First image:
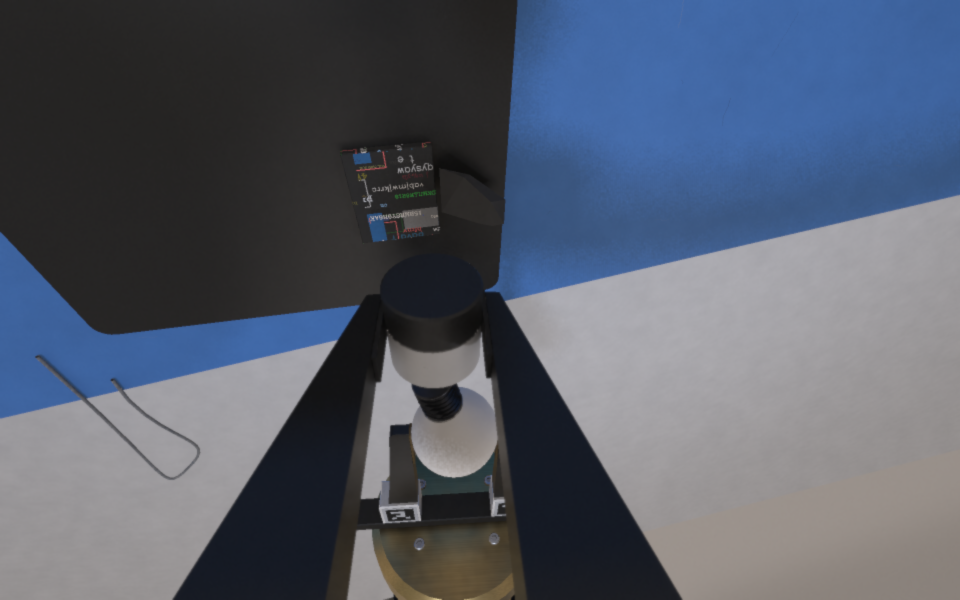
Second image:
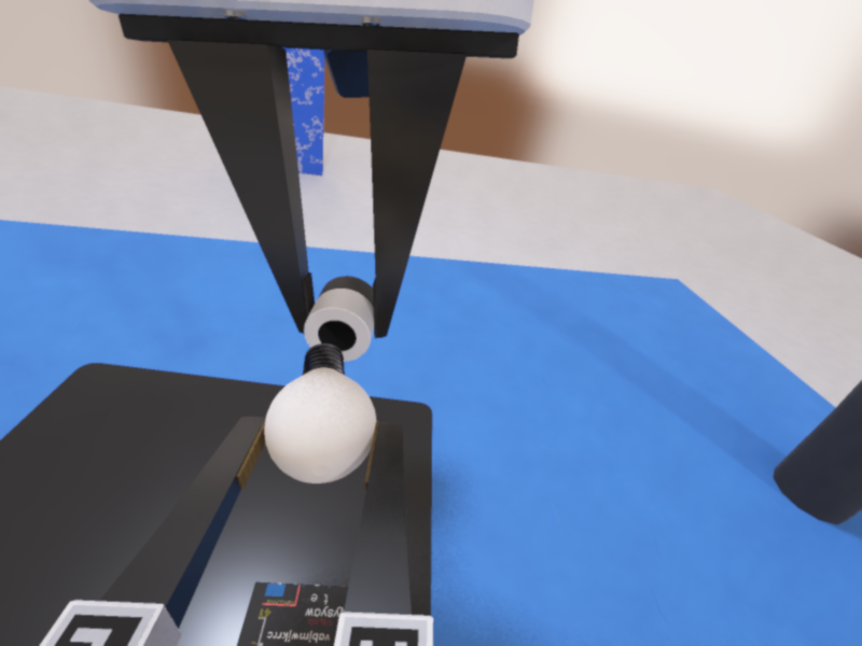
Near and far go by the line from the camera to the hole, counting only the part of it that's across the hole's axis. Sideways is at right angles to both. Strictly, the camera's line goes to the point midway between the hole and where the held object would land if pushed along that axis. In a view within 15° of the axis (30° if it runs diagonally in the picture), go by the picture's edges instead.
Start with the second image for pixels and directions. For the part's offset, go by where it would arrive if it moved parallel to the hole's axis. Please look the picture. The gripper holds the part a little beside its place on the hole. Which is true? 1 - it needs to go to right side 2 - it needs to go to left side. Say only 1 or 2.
1
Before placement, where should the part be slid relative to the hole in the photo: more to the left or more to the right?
It should be slid more to the right.
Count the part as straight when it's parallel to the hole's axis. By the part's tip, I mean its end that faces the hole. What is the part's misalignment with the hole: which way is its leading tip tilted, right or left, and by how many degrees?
Left, 12 degrees
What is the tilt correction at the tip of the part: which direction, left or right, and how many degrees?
Right, 12°
